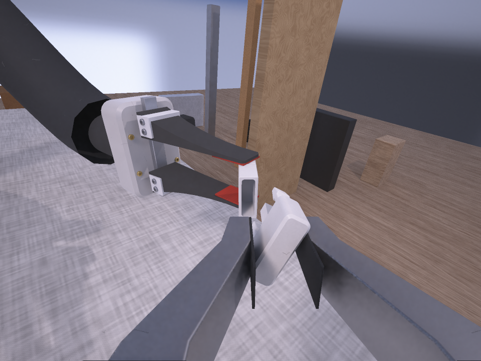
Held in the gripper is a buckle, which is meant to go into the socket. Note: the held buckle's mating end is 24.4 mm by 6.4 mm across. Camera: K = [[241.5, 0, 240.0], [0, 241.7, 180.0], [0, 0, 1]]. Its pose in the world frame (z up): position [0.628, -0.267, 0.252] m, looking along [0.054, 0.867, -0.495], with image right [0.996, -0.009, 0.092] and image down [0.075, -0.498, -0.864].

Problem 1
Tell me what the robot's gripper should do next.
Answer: Swing the buckle's tail end 11° to the far side, pivoting on its leading end. Turn it 27° counterclockwise, as seen from its tail end. Shift the buckle 0.0099 m left and 0.0104 m to the far side. Then guide it straight in.
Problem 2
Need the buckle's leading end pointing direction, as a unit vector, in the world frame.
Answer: [0.05, 0.98, -0.22]
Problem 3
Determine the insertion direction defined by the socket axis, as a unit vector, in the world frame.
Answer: [0.00, 1.00, -0.04]
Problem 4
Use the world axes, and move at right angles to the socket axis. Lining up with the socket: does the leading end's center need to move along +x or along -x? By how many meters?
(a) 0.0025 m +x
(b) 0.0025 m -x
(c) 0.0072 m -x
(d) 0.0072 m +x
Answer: c
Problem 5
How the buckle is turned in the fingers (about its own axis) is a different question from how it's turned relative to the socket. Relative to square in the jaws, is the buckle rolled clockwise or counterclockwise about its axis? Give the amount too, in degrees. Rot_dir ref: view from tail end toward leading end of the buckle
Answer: Clockwise, 28°
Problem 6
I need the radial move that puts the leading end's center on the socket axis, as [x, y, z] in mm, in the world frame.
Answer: [-7.2, -0.5, -12.5]
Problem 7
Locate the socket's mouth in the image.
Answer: (248, 198)
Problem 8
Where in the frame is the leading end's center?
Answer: (268, 209)
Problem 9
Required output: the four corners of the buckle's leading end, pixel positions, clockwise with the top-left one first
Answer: (274, 186), (286, 193), (263, 230), (251, 224)
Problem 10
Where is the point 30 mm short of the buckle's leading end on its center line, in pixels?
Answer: (276, 243)
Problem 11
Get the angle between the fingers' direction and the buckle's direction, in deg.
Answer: 2°
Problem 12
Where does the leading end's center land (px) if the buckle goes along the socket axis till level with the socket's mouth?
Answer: (262, 181)
